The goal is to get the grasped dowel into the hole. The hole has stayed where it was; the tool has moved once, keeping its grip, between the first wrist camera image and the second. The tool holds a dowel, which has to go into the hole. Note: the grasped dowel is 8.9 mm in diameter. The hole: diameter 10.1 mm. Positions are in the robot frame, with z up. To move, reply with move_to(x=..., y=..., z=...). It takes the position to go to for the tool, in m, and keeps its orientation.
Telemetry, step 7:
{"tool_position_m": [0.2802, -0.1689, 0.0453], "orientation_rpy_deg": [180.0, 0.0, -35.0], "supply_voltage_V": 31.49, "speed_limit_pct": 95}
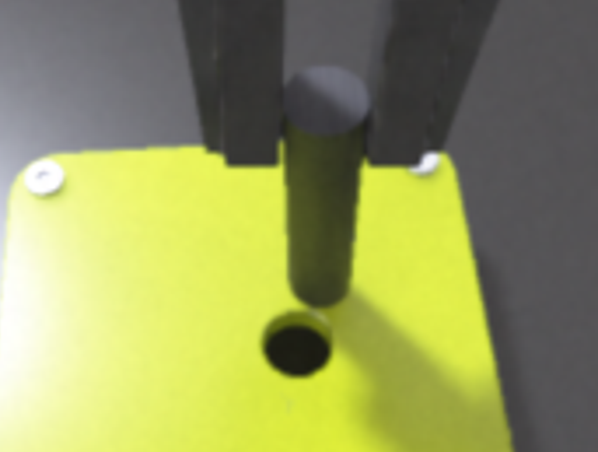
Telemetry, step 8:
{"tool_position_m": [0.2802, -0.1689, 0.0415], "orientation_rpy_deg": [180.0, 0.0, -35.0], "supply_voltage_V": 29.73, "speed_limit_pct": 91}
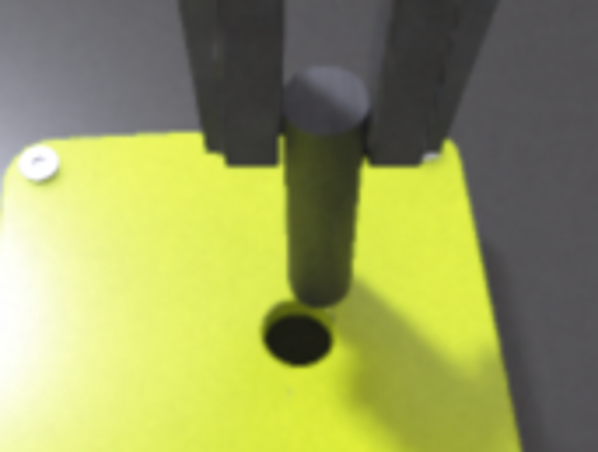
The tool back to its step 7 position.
move_to(x=0.2802, y=-0.1689, z=0.0453)
